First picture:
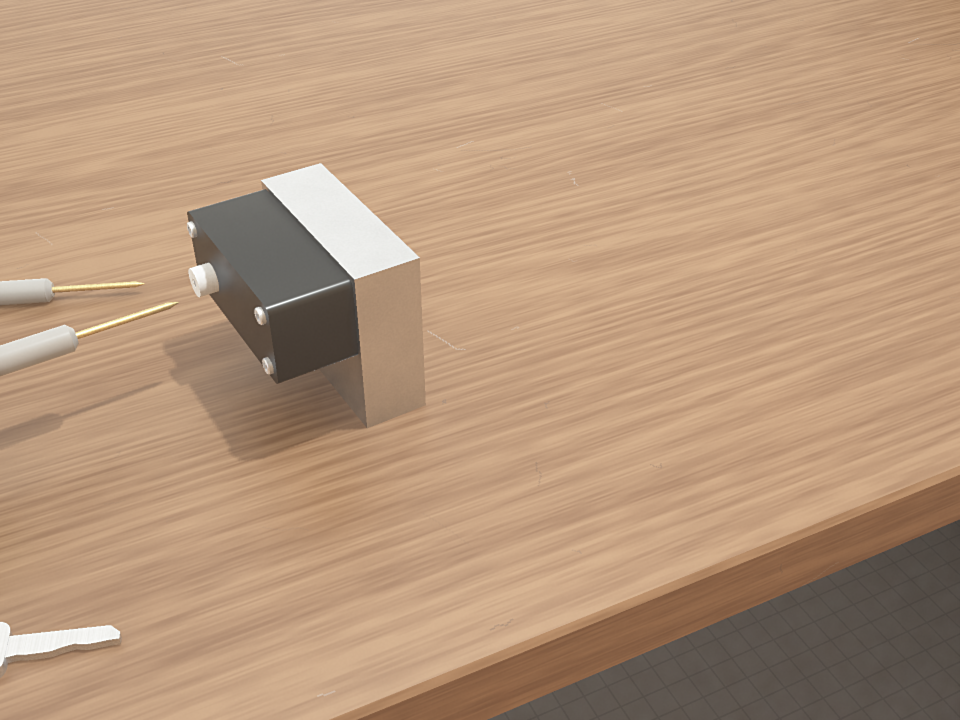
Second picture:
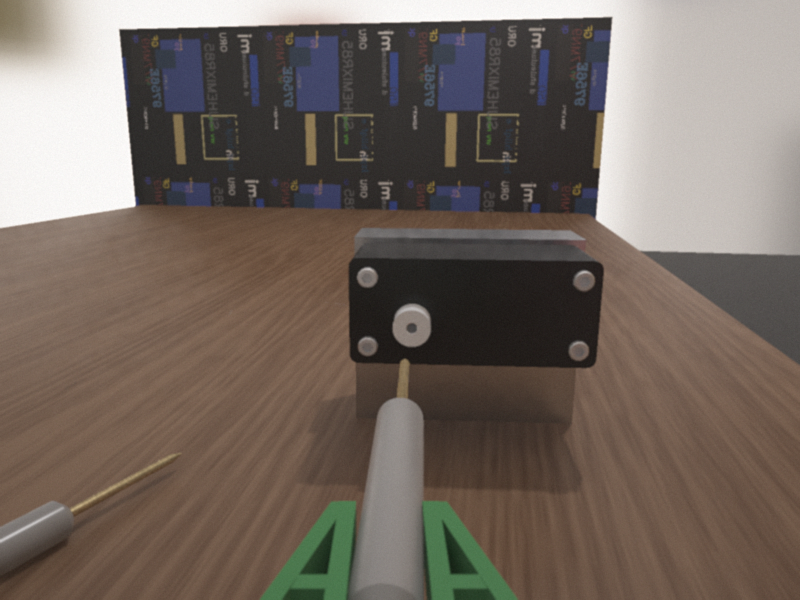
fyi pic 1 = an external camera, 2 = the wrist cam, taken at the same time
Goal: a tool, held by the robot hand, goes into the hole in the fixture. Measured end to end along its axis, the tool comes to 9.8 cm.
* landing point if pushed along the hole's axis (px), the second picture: (406, 351)
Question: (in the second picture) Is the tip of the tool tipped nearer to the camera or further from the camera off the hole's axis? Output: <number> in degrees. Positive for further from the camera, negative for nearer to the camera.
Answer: 0.1
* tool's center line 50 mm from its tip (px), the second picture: (398, 444)
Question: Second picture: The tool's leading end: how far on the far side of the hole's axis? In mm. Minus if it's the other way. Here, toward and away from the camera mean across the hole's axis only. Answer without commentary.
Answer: 6.9
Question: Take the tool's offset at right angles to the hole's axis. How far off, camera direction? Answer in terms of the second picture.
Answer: 6.9 mm too far from the camera.
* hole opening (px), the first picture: (194, 283)
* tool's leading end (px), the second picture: (405, 359)
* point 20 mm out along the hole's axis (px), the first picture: (138, 300)
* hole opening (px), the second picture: (411, 328)
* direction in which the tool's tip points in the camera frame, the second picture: [0.04, -0.24, 0.97]
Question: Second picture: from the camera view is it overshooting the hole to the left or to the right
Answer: to the left
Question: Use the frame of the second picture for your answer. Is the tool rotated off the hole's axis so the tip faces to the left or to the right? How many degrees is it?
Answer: left, 0.7 deg
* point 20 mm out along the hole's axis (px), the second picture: (409, 351)
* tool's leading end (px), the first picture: (178, 302)
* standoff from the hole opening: 6.4 mm
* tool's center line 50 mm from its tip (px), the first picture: (35, 349)
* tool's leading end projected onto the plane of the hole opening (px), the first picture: (195, 296)
